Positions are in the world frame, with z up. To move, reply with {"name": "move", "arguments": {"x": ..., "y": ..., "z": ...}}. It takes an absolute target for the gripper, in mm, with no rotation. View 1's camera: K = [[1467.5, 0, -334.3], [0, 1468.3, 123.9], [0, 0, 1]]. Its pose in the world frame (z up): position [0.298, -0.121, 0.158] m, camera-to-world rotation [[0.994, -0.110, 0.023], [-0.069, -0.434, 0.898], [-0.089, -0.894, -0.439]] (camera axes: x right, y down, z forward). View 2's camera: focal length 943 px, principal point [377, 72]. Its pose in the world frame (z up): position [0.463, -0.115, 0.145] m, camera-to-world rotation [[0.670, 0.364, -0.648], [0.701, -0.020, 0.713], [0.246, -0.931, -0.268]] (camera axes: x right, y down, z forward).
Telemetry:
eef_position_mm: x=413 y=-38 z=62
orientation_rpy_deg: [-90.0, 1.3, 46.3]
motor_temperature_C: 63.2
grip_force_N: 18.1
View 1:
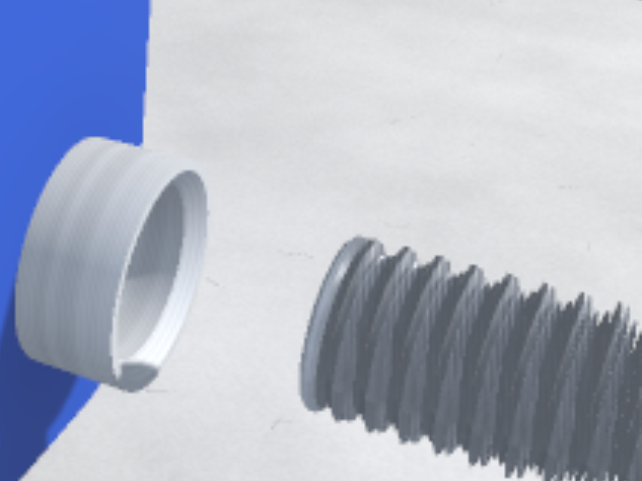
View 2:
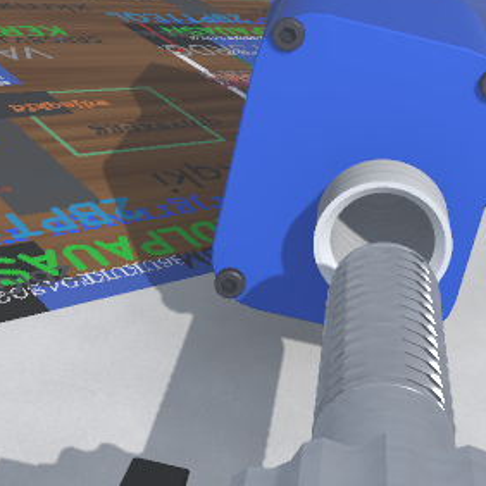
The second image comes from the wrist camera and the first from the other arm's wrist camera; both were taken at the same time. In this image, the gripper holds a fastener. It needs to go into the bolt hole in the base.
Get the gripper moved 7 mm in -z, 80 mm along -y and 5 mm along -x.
{"name": "move", "arguments": {"x": 408, "y": -118, "z": 55}}
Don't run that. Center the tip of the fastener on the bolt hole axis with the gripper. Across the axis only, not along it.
{"name": "move", "arguments": {"x": 413, "y": -38, "z": 62}}
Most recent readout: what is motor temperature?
63.2 C
